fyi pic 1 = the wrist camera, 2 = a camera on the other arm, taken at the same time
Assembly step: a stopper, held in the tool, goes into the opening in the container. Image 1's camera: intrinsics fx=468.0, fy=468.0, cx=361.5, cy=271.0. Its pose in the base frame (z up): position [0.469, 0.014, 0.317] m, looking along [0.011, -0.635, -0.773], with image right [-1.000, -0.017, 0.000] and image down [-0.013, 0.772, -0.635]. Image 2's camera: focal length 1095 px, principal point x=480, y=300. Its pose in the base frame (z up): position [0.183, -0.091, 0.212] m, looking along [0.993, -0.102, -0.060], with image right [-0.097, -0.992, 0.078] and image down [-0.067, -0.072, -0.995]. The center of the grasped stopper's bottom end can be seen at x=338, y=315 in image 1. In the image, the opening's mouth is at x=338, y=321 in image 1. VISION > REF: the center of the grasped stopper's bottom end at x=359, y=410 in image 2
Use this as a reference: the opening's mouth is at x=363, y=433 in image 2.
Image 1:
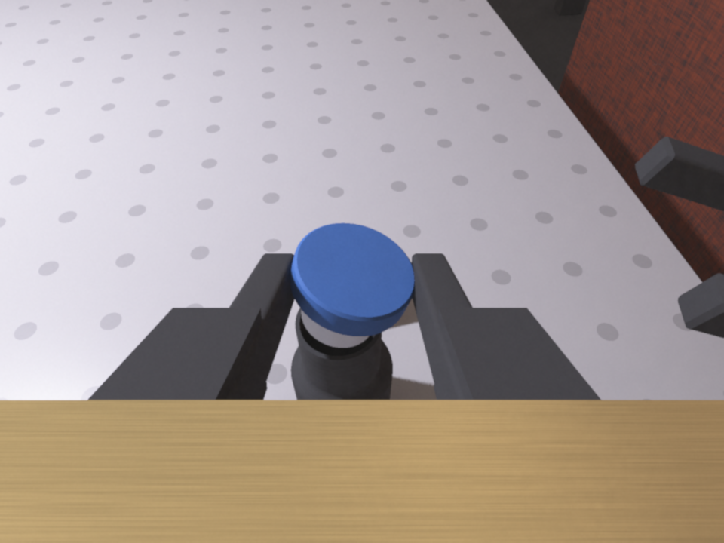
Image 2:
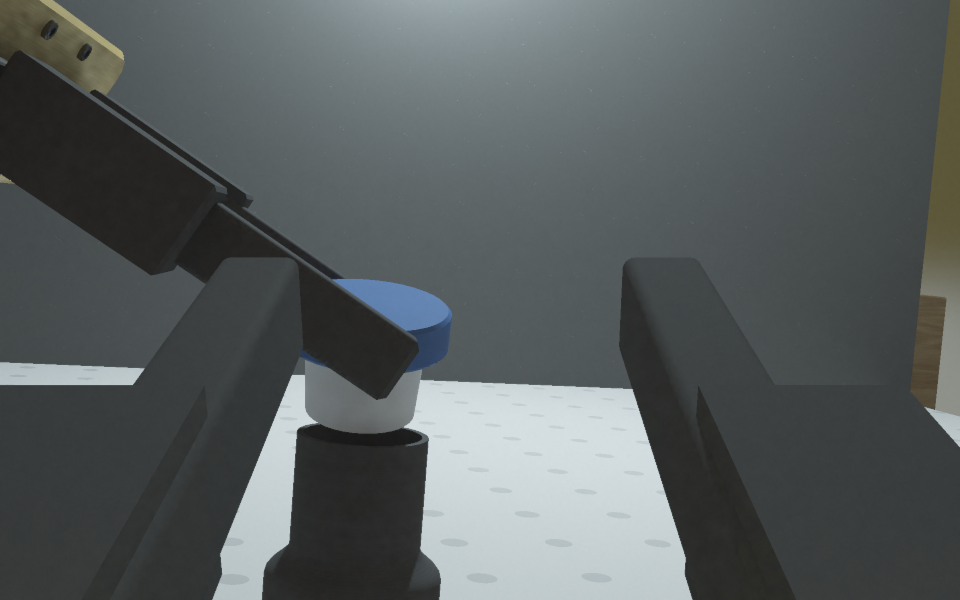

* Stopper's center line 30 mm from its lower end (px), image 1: x=356, y=267
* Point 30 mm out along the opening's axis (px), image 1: x=335, y=275
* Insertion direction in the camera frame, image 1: [0.00, 0.63, 0.77]
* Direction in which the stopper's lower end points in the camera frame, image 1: [-0.25, 0.62, 0.74]
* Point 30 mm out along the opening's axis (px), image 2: x=371, y=324
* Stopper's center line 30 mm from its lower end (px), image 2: x=369, y=306
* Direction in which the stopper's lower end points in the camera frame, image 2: [-0.12, 0.95, 0.31]
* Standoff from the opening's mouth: 7 mm
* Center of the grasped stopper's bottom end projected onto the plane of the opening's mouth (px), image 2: x=358, y=433
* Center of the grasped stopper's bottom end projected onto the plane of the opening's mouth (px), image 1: x=338, y=324
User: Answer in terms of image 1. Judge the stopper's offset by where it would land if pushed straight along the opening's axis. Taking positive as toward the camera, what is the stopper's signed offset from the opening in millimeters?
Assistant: +1 mm
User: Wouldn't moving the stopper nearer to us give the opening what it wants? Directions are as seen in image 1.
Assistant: No
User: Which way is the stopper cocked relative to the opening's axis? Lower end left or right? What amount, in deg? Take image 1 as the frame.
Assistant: Left, 15°
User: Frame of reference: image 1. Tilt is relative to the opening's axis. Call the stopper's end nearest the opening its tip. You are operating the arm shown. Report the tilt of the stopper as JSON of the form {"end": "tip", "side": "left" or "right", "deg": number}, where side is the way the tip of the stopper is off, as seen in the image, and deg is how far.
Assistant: {"end": "tip", "side": "left", "deg": 15}
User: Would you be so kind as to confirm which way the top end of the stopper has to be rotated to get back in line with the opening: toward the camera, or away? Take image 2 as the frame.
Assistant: Away
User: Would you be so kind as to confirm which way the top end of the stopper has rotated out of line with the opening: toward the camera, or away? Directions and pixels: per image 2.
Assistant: Toward
